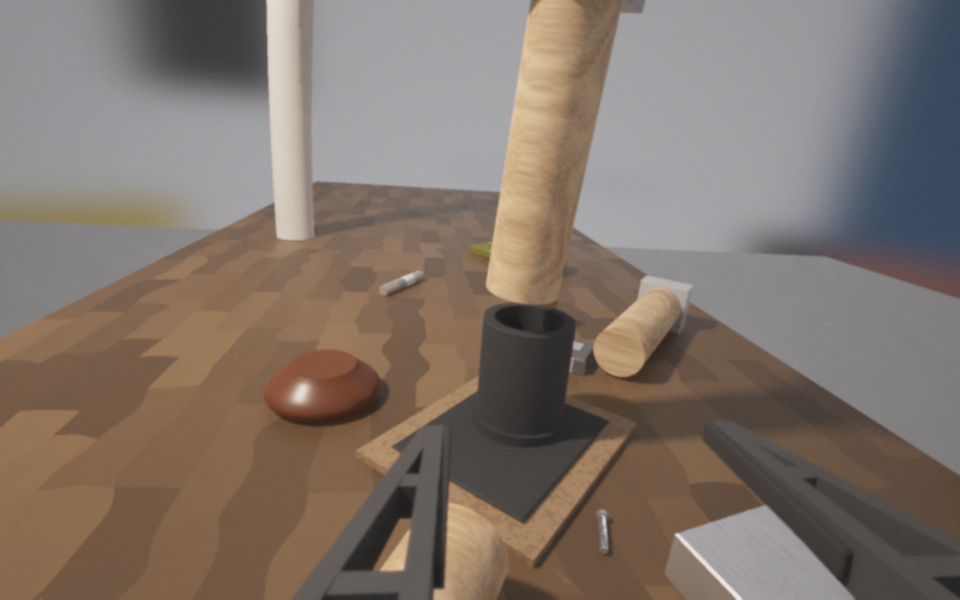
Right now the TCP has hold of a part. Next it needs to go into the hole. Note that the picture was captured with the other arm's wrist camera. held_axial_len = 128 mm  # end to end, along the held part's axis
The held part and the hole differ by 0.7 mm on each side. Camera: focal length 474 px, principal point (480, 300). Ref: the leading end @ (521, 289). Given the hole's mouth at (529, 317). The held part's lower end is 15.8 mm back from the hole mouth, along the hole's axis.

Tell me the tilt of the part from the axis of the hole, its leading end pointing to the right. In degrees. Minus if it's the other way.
-4
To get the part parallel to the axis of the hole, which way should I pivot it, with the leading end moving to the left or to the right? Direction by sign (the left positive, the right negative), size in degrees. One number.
-4
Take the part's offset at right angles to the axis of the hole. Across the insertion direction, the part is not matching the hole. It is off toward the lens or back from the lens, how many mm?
Toward the lens, 9 mm.
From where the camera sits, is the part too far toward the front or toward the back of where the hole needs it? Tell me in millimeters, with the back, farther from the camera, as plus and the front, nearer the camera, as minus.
-9 mm
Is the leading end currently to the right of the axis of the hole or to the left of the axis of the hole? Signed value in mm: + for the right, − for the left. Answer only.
-5
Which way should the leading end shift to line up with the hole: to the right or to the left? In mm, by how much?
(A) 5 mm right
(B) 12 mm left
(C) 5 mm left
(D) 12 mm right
A
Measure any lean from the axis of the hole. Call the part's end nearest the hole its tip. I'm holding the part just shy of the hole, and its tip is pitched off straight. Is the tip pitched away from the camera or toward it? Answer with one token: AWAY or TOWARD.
AWAY
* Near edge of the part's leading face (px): (520, 303)
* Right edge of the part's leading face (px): (557, 296)
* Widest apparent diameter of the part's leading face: 72 px
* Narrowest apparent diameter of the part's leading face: 25 px
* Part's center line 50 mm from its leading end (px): (543, 172)
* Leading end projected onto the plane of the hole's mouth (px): (518, 323)
